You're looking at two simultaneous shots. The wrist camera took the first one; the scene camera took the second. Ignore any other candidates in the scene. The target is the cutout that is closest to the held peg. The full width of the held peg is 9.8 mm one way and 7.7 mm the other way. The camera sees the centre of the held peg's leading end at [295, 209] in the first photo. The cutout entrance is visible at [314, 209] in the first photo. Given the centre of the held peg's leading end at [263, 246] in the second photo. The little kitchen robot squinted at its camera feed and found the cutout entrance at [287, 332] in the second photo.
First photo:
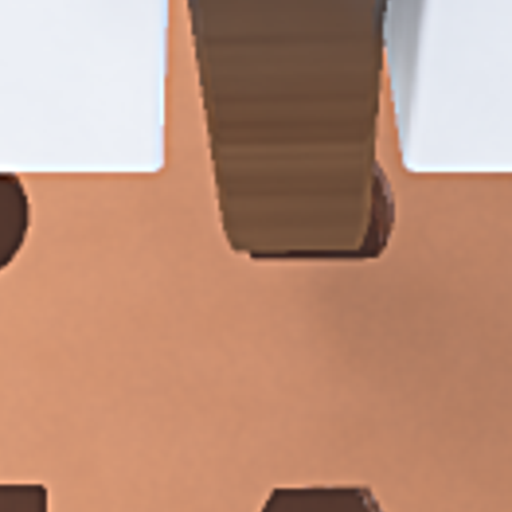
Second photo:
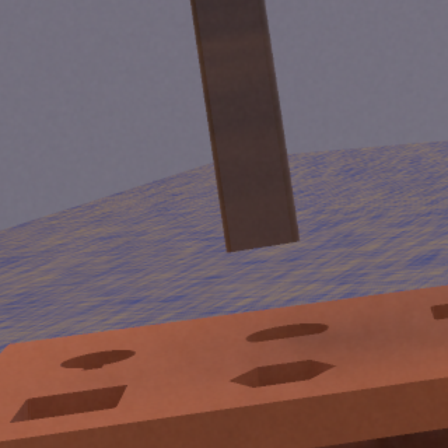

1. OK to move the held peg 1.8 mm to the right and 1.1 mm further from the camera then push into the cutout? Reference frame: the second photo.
No. Tilt the held peg's upper end 7° nearer to the camera, pivoting on its bottom. Then make that move, and push it straight in.
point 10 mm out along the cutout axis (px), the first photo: [319, 194]
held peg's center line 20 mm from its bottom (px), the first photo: [292, 133]
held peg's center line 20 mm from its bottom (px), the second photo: [242, 100]
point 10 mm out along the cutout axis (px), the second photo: [278, 260]
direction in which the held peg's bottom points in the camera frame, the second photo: [0.15, 0.99, -0.04]
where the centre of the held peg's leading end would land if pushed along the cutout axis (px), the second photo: [274, 336]
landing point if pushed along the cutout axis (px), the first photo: [290, 227]
